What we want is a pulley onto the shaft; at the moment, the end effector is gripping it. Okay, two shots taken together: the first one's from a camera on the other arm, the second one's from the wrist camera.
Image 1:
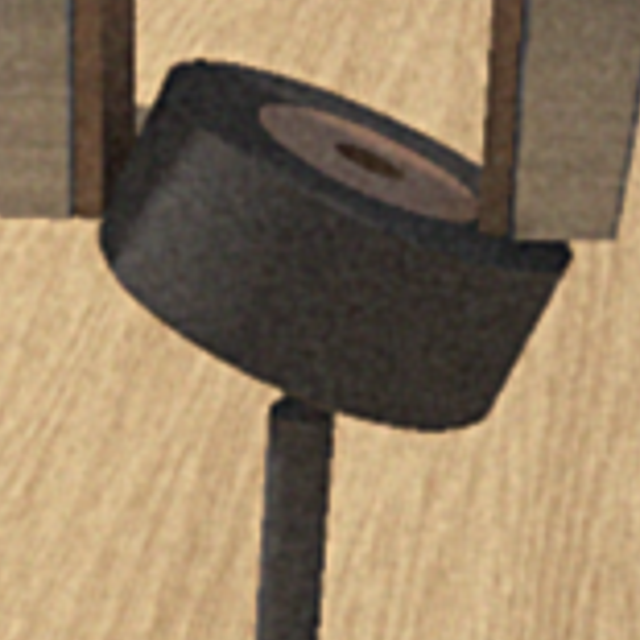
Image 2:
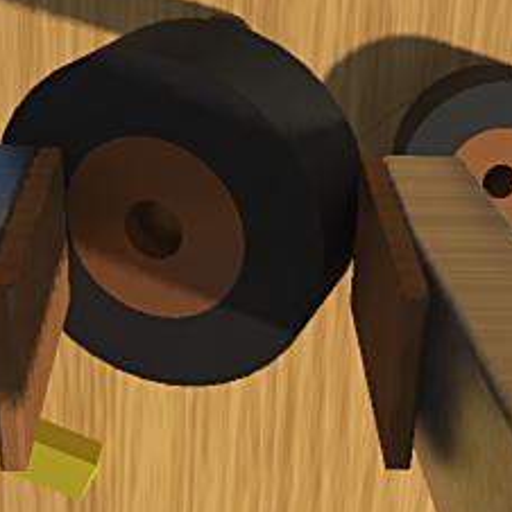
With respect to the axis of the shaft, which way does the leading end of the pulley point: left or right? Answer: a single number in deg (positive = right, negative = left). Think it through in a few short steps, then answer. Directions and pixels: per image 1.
Leading end at [291, 322]
10 mm back along its center line: [340, 222]
If it were straight, that would be at [298, 213]
The difference has a component of 42.8 px right
At about 11.7 px/mm, that's 42.8 / 11.7 = 3.7 mm
Its tail end leans asin(3.7 / 10) = 22° that way, so its leading end points left
Answer: -22

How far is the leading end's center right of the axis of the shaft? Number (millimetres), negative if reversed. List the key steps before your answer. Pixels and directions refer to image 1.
Leading end at [291, 322], shaft at [302, 401]
Gap along the axis ≈ 8.3 mm
Pushed straight on, it lands at [286, 409]
Its miss has a component of 15.8 px left
Scale that way ≈ 11.22 px/mm
Offset = 15.8 / 11.22 = 1.4 mm
Answer: -1.4

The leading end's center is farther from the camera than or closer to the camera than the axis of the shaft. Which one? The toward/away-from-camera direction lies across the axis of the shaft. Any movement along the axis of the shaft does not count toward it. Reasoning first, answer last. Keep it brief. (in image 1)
Image 1: leading end at [291, 322], shaft at [302, 401]
Image 2: leading end at [213, 179], shaft at [205, 174]
Let g be the gap along the axis, d the offset away from image 1's camera, and s the offset to the right in image 1
s ≈ -1.4 mm
In image 1 it looks 6.8 mm out along the axis: 0.92 g + 0.39 d = 6.8
In image 2 it looks 0.3 mm out along the axis: 0.3 g + 0.93 d + 0.2 s = 0.3
Solving: g = 8.3 mm, d = -2.0 mm
Answer: closer

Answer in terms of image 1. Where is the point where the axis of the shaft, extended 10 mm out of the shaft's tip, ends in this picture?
[309, 296]

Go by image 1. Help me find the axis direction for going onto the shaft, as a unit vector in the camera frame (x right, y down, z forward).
[0.00, 0.88, 0.47]

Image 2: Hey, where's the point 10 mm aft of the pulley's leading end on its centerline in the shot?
[176, 210]

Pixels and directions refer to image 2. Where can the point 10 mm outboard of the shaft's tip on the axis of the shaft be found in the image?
[201, 200]

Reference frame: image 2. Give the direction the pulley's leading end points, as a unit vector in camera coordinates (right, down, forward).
[0.31, -0.43, 0.85]

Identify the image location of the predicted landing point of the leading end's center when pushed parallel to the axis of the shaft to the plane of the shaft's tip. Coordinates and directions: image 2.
[216, 158]

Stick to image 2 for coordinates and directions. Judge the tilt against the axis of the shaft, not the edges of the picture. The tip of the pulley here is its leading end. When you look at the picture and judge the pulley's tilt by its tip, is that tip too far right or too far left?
The tip is too far right.

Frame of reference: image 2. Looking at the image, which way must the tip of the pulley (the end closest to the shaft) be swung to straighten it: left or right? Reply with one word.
left

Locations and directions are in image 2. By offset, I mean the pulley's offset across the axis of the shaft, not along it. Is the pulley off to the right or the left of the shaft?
It's off to the right.

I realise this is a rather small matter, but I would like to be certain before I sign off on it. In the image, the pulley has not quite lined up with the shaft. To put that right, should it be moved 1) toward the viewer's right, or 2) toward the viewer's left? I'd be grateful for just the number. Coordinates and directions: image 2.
2
